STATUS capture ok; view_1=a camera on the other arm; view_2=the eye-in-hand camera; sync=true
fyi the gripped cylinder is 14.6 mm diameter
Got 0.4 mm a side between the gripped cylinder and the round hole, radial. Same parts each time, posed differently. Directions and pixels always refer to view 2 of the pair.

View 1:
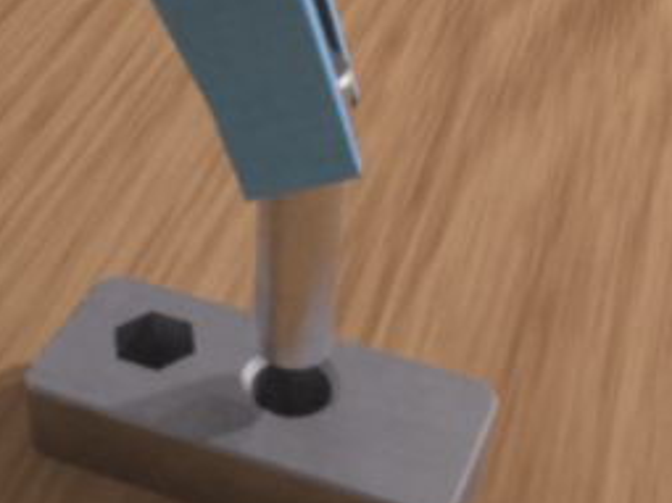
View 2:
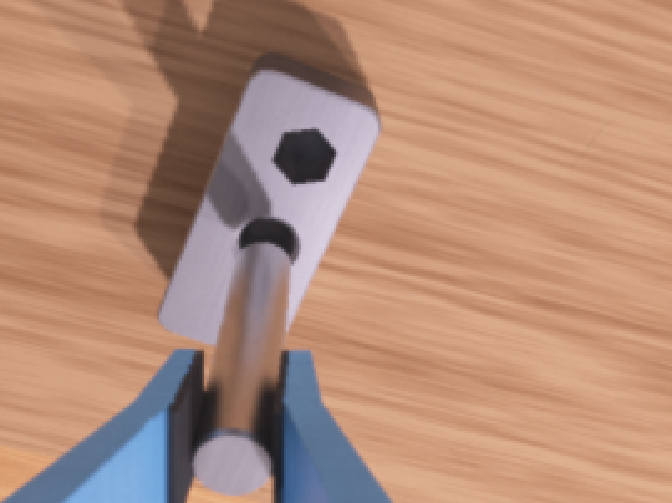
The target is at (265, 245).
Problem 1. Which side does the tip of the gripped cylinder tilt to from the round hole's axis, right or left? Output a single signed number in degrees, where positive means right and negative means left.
0.0
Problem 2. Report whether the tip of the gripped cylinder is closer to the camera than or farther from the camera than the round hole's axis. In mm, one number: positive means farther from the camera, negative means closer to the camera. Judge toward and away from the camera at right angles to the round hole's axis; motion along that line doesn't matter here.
0.0
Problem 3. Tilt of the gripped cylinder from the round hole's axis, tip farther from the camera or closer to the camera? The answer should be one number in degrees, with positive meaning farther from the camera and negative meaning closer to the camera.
0.0
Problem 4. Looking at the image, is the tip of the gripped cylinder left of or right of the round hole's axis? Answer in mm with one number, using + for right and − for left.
0.0
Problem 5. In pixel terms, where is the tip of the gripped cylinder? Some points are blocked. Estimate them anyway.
(262, 265)
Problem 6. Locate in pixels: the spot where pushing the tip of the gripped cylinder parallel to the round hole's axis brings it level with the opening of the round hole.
(265, 245)

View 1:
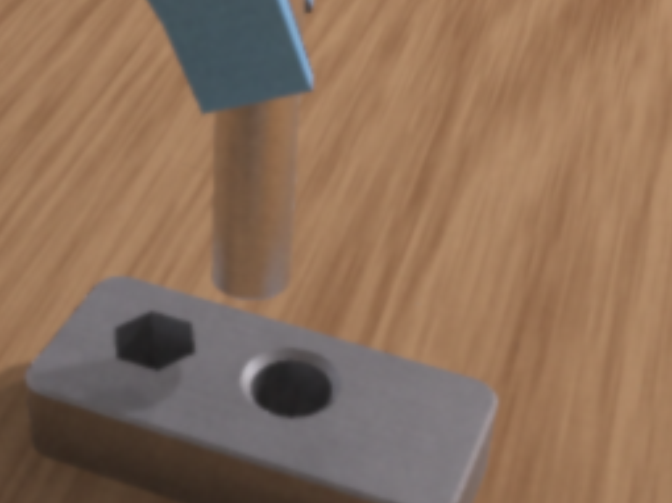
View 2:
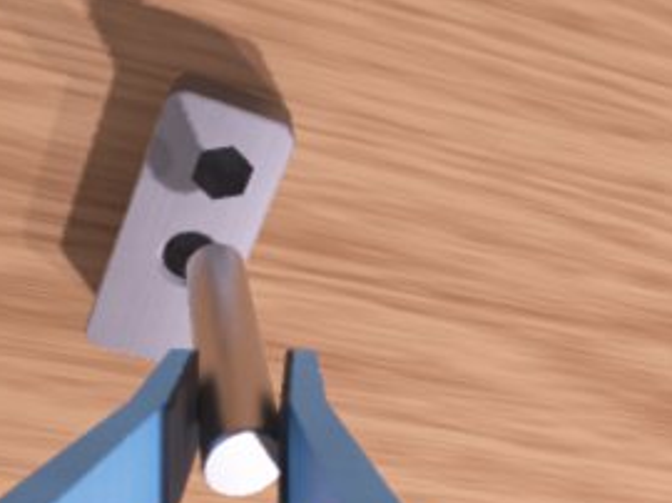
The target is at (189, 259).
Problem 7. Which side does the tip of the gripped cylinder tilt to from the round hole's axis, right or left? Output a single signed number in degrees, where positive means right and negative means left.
-8.4
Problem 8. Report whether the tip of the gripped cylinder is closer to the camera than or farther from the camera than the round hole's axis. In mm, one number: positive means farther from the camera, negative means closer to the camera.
-9.5
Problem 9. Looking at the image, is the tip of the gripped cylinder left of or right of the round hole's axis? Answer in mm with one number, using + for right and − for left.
7.1
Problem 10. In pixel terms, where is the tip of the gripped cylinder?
(215, 266)
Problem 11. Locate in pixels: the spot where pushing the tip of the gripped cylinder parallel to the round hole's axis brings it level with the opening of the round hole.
(219, 232)

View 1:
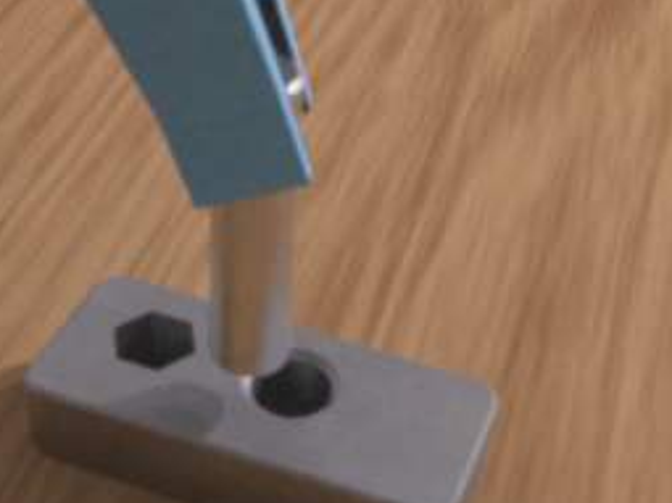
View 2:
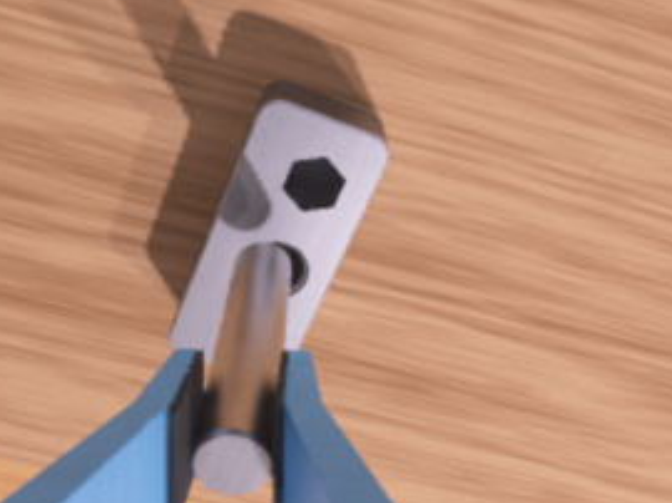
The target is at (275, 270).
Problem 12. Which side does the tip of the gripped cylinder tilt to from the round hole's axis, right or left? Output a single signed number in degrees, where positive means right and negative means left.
0.0
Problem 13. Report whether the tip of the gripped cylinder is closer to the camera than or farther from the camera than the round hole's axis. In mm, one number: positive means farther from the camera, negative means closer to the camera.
-7.4
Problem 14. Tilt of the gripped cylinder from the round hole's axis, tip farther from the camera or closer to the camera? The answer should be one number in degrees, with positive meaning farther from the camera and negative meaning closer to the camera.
0.0
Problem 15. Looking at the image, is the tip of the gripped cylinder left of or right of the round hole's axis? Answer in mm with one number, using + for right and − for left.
-3.5
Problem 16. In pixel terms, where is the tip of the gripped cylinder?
(262, 265)
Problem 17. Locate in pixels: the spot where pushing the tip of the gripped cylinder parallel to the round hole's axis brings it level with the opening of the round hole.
(266, 245)

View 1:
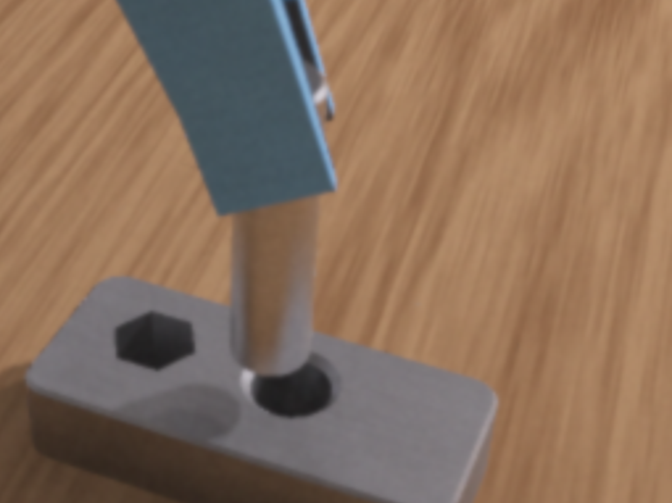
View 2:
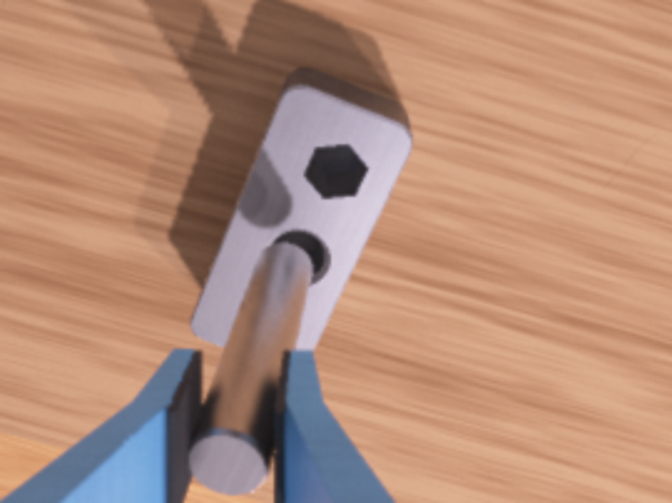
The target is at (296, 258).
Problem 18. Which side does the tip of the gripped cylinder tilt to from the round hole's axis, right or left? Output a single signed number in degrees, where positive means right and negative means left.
3.1
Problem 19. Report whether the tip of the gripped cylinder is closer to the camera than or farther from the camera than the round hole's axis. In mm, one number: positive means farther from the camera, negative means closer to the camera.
-3.8
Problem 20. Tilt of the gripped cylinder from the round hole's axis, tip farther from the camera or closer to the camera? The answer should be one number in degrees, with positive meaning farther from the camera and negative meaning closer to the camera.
-0.6
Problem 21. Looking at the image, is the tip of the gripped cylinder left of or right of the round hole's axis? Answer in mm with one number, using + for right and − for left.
-2.8
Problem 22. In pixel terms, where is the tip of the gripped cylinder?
(284, 266)
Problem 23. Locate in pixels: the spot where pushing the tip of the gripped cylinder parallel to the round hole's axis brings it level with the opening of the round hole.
(288, 244)

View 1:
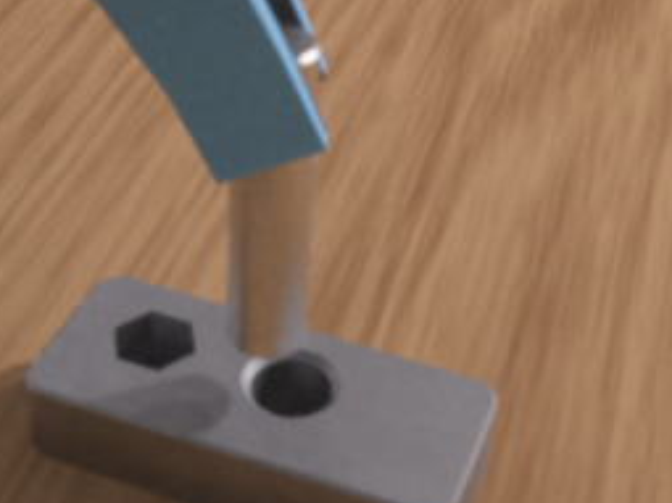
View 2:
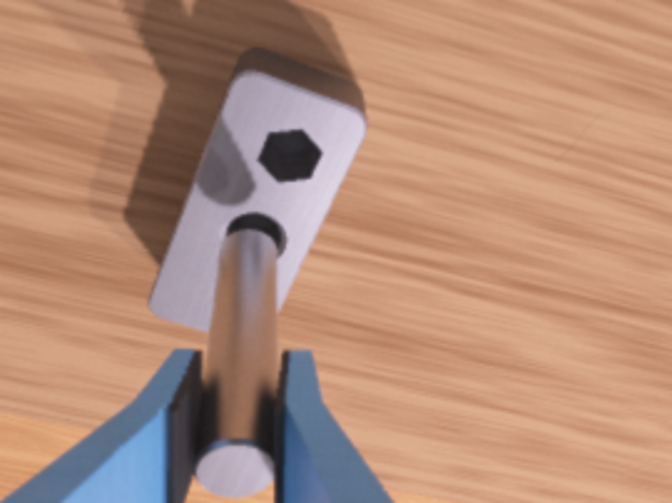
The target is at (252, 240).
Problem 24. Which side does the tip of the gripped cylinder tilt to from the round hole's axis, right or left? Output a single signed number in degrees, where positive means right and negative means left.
-3.9
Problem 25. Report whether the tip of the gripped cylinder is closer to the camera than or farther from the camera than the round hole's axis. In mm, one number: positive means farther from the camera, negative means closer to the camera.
-4.8
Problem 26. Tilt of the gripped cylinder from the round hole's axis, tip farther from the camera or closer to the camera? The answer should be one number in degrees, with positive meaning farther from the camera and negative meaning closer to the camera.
1.0
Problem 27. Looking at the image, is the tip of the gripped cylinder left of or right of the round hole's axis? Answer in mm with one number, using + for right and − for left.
-0.7
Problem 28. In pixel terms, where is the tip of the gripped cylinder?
(248, 251)
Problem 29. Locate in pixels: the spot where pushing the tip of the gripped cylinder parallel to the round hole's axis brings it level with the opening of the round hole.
(252, 225)
